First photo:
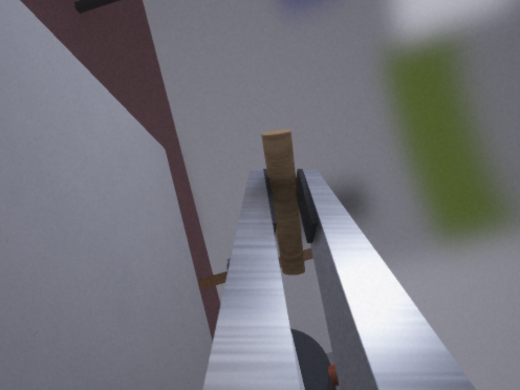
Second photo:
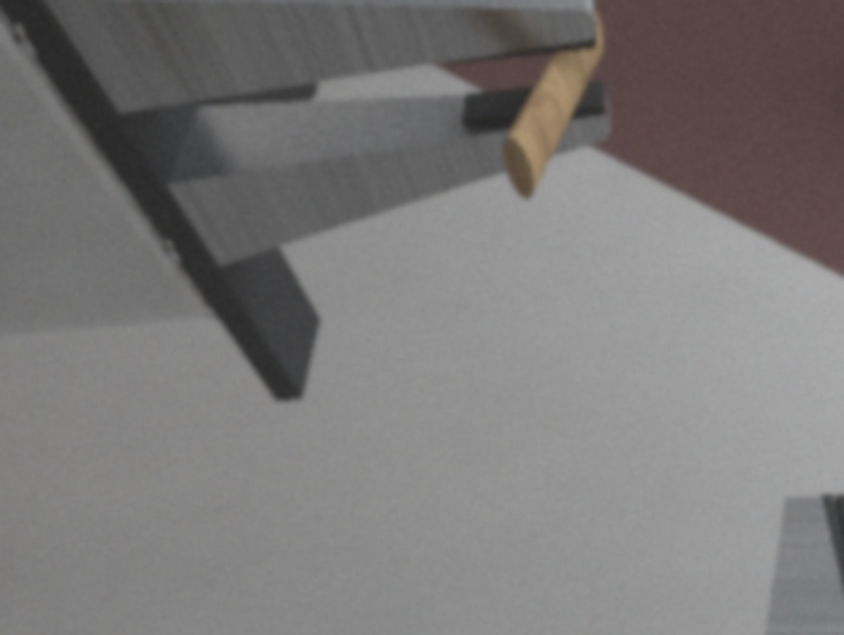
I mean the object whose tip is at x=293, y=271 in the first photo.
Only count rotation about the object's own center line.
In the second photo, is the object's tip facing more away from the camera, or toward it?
toward
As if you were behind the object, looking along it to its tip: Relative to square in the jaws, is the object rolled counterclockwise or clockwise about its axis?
clockwise
